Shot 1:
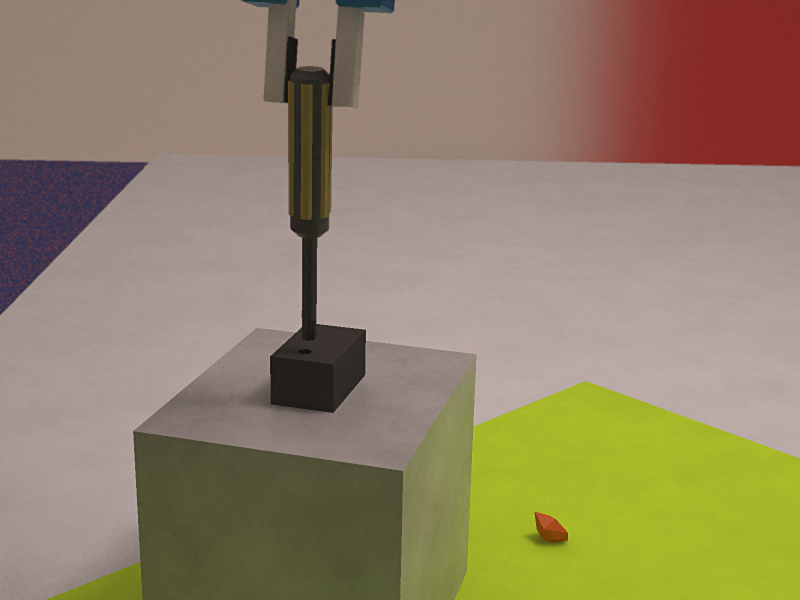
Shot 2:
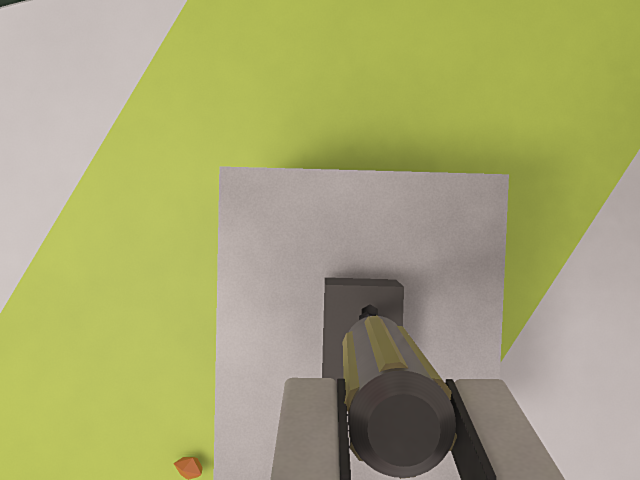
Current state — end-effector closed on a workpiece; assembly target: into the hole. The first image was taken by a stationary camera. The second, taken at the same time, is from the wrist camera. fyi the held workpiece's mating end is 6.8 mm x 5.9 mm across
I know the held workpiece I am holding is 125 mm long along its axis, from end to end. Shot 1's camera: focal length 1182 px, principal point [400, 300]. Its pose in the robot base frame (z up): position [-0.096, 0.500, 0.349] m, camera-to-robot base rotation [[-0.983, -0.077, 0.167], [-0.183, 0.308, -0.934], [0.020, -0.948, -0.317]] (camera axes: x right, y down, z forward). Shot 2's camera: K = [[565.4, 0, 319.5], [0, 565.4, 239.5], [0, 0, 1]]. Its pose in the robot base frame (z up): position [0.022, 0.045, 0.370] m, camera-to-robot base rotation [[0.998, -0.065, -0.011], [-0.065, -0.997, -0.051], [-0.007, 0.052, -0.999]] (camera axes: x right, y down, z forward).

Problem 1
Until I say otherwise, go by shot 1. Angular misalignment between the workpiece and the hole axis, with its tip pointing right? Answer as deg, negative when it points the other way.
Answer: -0.5
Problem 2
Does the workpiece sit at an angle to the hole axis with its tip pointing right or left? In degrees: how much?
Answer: Left, 0.5°
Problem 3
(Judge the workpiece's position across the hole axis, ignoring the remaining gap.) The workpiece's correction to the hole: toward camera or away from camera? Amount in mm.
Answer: Toward camera, 1 mm.
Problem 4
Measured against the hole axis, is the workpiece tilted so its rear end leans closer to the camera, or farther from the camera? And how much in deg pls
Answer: Closer, 3.5°
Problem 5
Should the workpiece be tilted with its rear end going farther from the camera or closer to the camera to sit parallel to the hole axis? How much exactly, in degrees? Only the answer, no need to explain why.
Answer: Farther, 3.5°
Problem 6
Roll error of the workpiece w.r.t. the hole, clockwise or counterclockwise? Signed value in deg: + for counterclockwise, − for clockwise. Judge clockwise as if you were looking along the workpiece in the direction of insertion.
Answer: +1.4
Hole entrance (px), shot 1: [304, 351]
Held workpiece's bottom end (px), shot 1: [309, 338]
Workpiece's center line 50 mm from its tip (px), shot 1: [309, 235]
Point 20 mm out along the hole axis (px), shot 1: [304, 310]
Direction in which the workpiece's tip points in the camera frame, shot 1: [-0.03, 0.93, 0.37]
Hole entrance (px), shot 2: [369, 313]
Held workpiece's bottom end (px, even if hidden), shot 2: [366, 320]
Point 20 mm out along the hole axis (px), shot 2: [374, 323]
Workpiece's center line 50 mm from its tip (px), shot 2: [374, 344]
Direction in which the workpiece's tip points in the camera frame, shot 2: [0.04, 0.00, 1.00]
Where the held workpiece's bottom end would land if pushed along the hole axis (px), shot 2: [365, 317]
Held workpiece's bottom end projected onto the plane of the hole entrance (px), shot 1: [309, 351]
